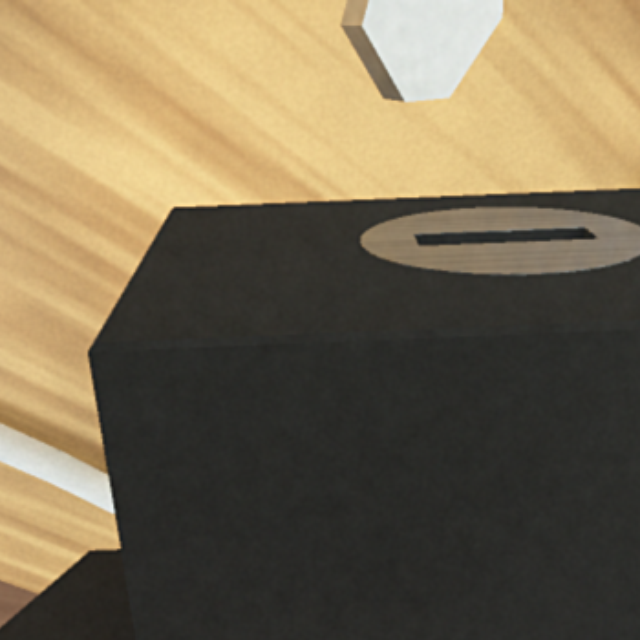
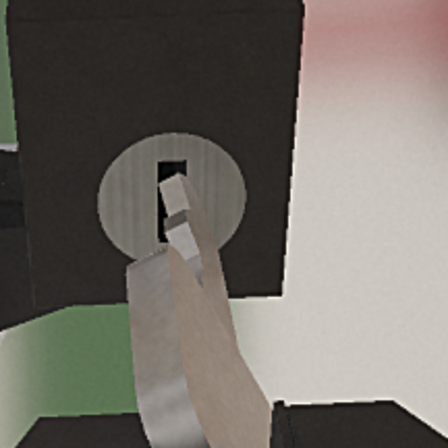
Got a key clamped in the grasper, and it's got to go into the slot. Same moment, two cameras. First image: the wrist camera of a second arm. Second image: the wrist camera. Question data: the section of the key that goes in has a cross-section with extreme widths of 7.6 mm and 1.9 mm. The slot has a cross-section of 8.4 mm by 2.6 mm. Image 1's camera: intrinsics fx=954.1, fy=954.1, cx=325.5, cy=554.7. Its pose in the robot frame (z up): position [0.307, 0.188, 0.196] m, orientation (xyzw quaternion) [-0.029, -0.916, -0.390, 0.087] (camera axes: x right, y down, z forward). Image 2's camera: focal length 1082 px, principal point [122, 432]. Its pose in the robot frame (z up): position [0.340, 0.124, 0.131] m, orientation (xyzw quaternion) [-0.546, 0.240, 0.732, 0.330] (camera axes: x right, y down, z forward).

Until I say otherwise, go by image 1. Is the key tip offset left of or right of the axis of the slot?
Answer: left
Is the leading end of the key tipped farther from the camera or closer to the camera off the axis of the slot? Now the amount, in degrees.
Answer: 0°
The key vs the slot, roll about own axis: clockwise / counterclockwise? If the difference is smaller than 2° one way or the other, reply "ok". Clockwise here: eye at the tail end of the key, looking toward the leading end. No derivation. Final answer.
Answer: counterclockwise
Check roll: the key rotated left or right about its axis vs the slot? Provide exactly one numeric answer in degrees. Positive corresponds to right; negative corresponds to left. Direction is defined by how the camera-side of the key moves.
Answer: +27
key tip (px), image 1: [416, 98]
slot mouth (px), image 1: [503, 237]
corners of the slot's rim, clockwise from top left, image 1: [413, 234], [584, 227], [599, 240], [418, 247]
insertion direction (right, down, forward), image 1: [0.04, 0.86, 0.51]
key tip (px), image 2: [183, 192]
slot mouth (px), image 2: [171, 202]
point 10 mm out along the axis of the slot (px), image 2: [180, 259]
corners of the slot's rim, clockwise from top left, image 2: [157, 161], [186, 159], [185, 241], [158, 242]
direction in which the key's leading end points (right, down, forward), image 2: [-0.04, -0.65, 0.76]
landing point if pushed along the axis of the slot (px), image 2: [177, 159]
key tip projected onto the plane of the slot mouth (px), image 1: [414, 238]
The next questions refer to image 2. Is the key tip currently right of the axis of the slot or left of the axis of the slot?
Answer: right
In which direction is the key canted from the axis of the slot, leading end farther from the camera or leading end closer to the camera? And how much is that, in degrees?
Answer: 0°
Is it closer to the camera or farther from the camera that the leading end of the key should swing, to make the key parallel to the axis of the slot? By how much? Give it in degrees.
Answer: 0°
